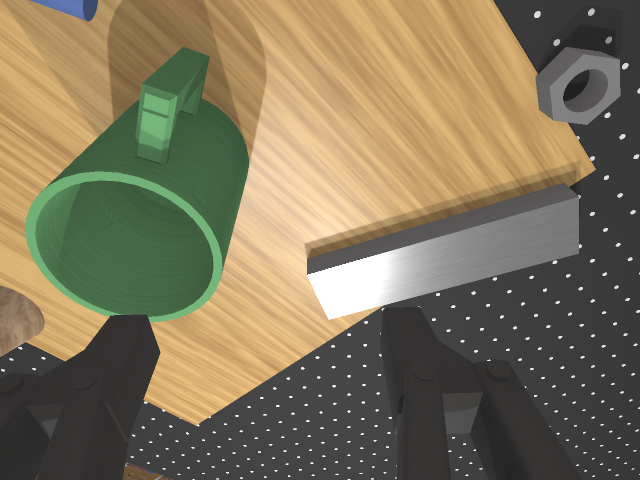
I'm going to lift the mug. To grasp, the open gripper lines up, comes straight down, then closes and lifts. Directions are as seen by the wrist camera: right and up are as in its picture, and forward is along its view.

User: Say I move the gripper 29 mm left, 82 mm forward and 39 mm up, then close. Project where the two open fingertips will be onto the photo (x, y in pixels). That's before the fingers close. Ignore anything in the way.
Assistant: (160, 207) and (289, 204)

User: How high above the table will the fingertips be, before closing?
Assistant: 63 mm

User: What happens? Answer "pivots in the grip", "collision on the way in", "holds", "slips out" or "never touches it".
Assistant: holds

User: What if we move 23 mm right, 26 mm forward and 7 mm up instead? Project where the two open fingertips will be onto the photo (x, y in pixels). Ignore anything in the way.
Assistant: (260, 295) and (443, 290)
